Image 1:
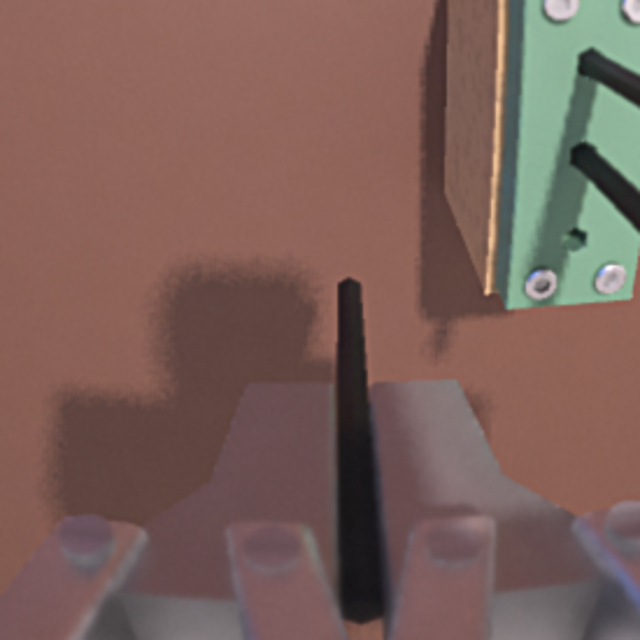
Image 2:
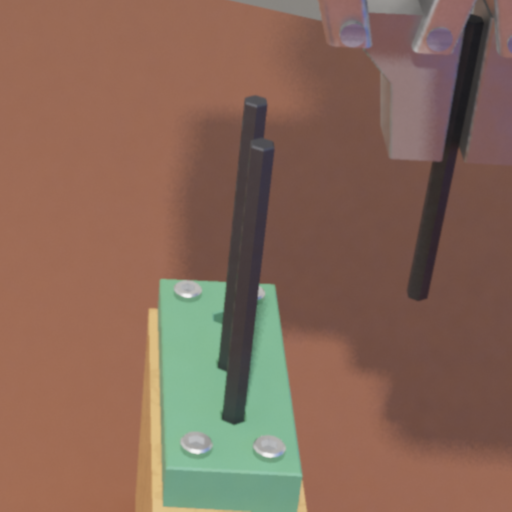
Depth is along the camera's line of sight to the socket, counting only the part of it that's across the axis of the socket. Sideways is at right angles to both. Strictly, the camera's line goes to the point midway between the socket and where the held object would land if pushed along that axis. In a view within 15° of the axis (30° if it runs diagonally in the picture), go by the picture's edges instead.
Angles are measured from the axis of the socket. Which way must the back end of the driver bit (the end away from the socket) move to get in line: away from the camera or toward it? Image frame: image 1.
Away from the camera
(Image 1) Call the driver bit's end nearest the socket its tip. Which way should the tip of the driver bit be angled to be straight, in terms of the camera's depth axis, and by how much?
Toward the camera, 3°
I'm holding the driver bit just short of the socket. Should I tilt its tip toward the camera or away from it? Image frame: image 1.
Toward the camera.
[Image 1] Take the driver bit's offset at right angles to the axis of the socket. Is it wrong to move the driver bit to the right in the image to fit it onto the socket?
No
